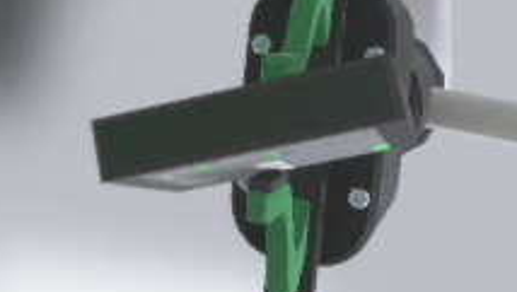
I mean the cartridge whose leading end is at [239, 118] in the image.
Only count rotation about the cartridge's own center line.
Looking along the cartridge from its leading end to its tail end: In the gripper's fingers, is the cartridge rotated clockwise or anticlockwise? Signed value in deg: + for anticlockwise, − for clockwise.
20
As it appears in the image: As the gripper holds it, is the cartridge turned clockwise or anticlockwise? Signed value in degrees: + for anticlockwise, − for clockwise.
20
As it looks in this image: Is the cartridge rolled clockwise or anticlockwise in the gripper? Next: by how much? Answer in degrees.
Anticlockwise, 20 degrees
